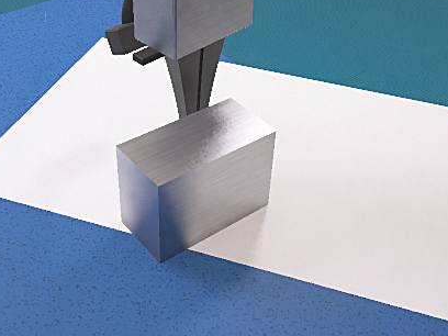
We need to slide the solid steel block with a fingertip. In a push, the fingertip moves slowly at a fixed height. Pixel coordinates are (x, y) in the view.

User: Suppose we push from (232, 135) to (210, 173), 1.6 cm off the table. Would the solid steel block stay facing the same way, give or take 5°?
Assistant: No
